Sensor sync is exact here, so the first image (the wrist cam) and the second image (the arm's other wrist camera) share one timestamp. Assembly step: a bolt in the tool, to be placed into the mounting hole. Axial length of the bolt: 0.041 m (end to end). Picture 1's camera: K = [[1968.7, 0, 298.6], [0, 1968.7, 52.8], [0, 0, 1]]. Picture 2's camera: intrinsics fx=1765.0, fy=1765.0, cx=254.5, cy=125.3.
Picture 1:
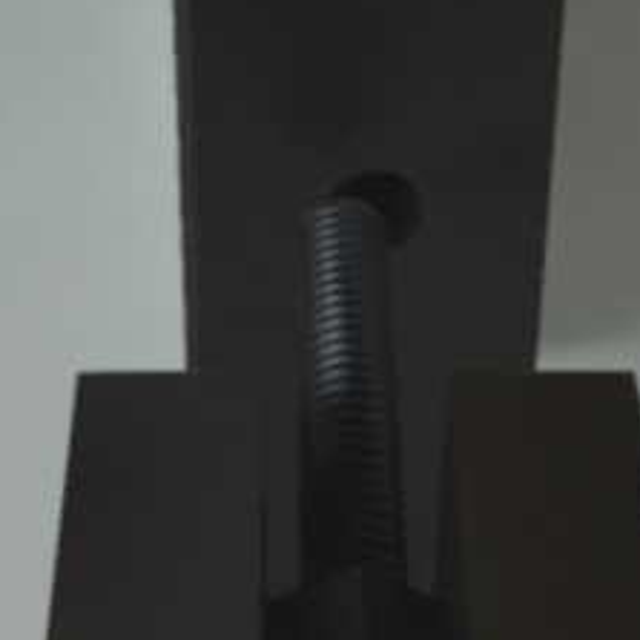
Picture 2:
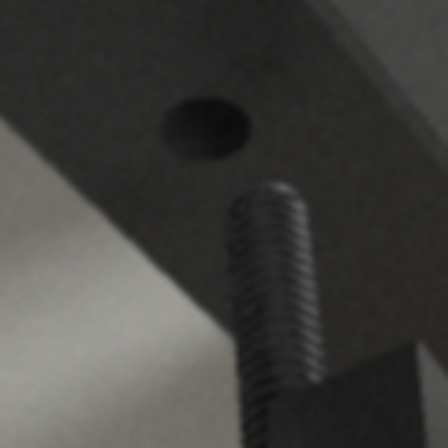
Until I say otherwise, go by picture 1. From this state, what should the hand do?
Move the bolt 2.4 mm to the right and 3.5 mm away from the viewer. Then slide it straight in.
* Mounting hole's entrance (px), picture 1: [374, 211]
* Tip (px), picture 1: [341, 230]
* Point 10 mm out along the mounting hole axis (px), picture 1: [384, 298]
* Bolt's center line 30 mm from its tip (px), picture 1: [353, 562]
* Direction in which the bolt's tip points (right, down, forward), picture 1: [0.00, -0.52, 0.86]
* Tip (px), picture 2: [264, 207]
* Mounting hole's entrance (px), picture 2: [205, 130]
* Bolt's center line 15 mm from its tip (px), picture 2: [279, 372]
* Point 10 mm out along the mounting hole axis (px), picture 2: [210, 232]
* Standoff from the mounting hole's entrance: 6.7 mm
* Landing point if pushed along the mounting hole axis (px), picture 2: [259, 140]
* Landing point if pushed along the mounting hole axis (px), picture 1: [337, 174]
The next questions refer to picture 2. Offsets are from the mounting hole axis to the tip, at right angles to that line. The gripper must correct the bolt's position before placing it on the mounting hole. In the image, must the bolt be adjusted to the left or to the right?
To the left
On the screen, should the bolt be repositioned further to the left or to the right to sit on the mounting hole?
It should be repositioned further to the left.
